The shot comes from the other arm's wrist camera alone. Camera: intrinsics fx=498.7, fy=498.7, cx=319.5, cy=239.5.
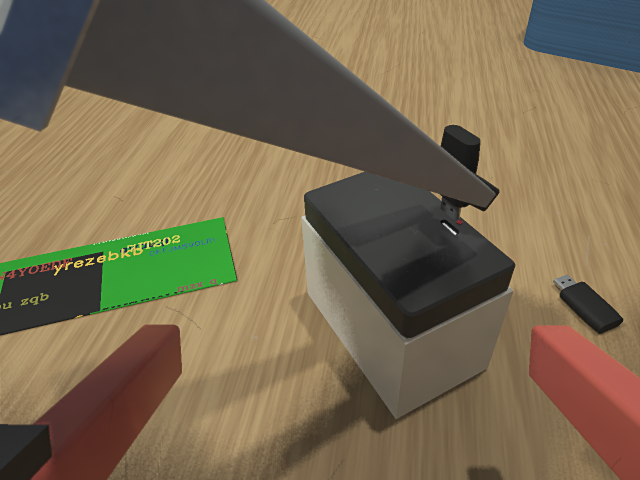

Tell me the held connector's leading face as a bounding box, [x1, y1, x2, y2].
[440, 206, 459, 220]
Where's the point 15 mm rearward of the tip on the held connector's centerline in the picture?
(455, 175)
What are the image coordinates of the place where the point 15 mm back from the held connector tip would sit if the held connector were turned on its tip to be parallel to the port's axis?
(456, 175)
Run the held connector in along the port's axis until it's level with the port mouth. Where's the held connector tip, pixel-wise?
(447, 228)
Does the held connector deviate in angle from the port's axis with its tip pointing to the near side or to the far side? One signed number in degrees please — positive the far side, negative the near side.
-1
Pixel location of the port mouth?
(449, 226)
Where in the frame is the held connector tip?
(449, 213)
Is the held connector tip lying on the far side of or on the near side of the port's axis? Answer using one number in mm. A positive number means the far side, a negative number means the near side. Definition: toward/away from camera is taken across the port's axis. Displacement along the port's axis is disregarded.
-1
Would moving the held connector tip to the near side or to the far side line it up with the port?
Far side
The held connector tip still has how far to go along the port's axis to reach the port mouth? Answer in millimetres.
7 mm
